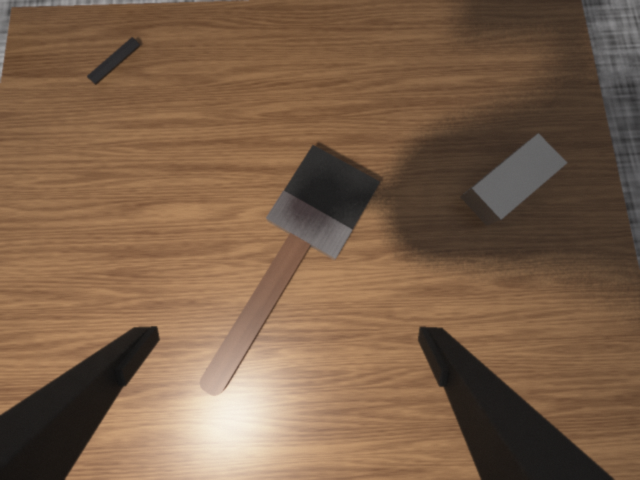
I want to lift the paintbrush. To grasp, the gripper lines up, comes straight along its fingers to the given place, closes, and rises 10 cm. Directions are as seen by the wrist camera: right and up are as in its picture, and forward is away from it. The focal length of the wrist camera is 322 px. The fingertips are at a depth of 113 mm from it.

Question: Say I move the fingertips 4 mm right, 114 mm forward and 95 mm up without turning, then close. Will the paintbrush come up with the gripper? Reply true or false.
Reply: false
